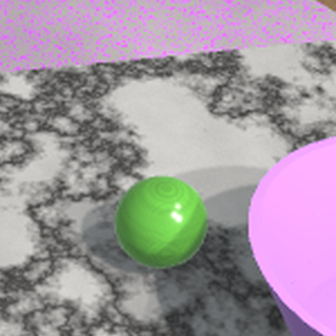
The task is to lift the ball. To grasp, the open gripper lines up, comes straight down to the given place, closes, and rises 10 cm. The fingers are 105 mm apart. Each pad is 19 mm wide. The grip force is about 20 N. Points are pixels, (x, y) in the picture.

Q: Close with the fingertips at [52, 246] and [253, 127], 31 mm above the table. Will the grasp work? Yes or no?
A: No
